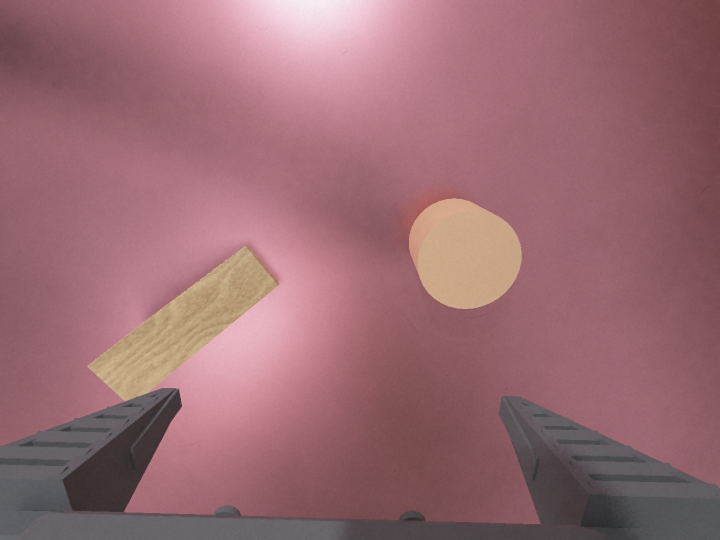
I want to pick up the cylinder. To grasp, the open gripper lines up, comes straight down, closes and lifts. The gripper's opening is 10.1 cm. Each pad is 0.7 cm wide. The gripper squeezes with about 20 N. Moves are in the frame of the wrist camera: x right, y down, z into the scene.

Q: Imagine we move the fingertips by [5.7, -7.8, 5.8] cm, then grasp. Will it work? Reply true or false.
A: false

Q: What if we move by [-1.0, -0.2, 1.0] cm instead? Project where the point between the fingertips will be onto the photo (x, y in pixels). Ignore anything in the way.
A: [311, 385]

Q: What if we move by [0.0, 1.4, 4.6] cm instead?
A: [345, 396]

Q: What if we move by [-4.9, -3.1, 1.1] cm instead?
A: [198, 299]

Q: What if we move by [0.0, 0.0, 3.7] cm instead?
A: [344, 369]
